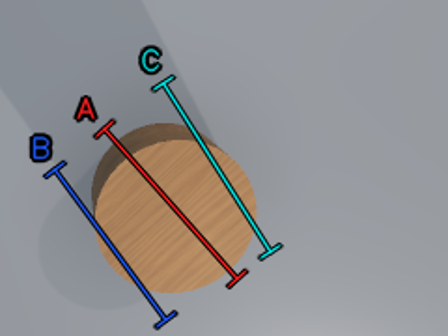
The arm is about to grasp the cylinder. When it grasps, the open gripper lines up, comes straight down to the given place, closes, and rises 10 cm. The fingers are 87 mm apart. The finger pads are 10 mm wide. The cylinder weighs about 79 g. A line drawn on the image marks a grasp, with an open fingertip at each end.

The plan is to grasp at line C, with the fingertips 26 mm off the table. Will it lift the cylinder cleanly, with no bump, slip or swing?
No
